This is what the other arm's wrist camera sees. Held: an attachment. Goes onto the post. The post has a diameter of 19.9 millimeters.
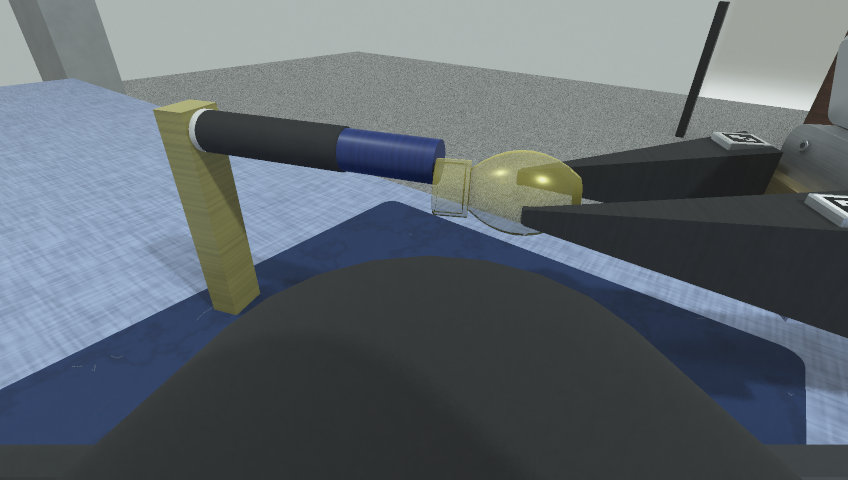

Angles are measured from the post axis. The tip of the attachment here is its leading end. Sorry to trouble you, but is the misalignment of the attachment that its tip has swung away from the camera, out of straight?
No
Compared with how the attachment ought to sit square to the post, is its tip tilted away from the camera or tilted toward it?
Toward it
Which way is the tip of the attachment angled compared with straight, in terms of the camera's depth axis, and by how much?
Toward the camera, 9°
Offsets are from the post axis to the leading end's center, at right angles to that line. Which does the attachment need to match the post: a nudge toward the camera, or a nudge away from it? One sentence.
It needs a nudge away from the camera.
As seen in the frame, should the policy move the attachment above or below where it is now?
Above
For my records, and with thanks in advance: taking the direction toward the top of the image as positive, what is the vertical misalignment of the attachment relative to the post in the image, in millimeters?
-10.4 mm
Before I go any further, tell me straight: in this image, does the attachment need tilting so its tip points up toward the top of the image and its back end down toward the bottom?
Yes
